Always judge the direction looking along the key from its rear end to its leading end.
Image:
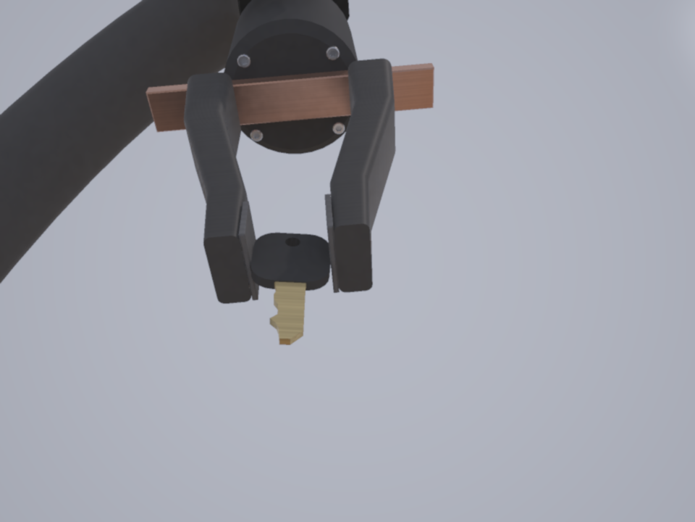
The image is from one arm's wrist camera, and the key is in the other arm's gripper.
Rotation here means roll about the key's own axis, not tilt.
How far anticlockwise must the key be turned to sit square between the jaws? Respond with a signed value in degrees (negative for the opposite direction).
-8.3
